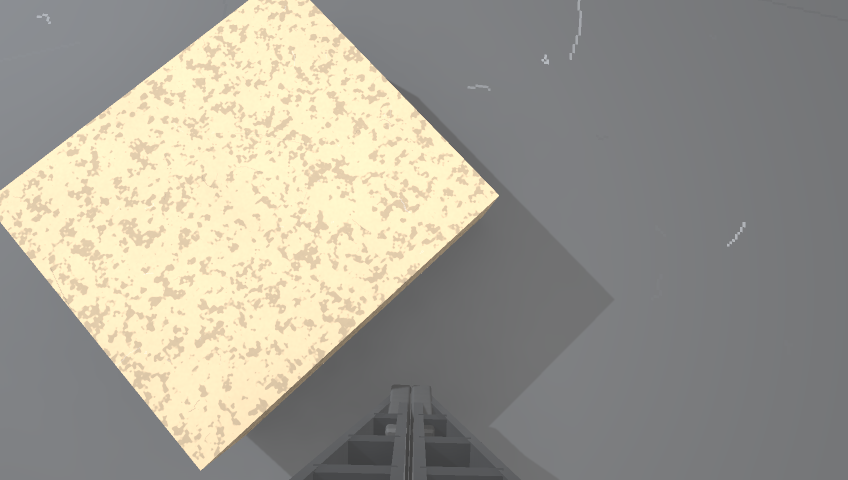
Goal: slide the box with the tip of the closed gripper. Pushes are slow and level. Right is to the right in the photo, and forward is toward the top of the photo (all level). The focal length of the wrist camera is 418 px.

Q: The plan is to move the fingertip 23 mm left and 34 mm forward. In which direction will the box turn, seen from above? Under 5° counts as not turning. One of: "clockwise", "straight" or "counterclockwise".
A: straight
